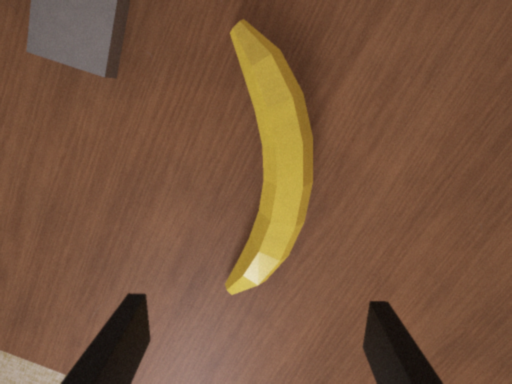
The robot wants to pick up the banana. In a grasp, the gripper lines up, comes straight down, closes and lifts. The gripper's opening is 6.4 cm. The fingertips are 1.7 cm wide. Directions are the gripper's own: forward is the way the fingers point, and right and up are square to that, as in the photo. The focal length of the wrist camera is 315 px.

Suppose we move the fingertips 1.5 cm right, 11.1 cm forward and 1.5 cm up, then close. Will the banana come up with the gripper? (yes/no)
yes
